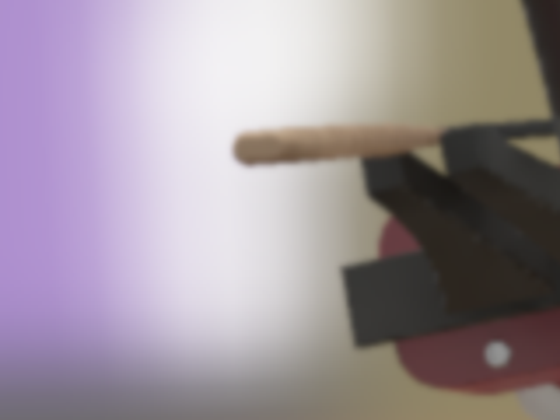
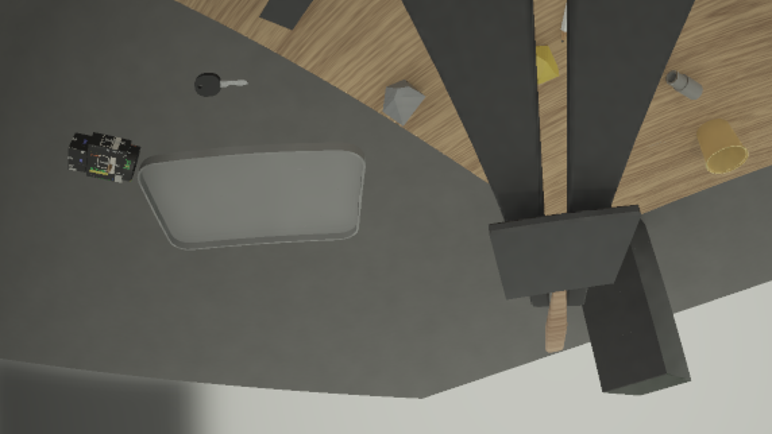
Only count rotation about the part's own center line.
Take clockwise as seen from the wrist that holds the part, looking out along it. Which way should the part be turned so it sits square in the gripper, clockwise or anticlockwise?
clockwise
